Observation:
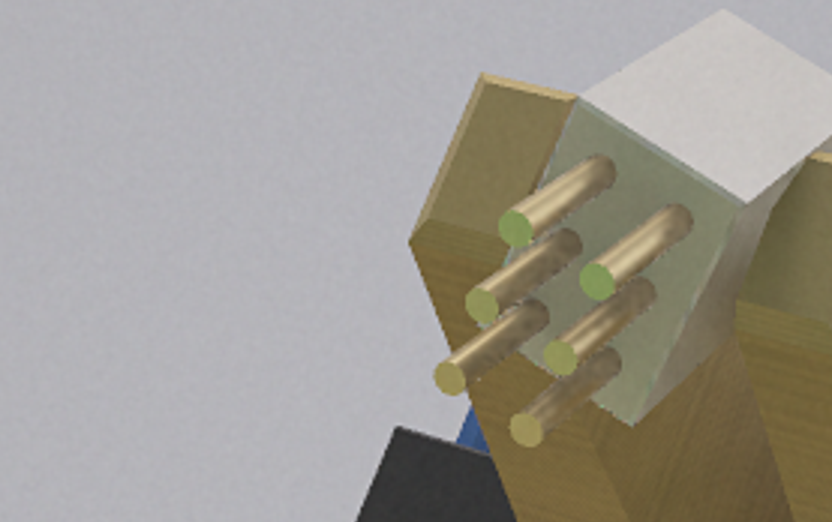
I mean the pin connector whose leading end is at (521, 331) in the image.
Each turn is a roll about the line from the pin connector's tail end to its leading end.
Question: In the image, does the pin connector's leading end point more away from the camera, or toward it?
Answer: Toward

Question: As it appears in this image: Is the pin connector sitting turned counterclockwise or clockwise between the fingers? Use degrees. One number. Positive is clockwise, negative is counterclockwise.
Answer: 20

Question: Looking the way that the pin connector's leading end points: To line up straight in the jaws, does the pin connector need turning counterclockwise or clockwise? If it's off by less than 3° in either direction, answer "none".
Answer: Clockwise
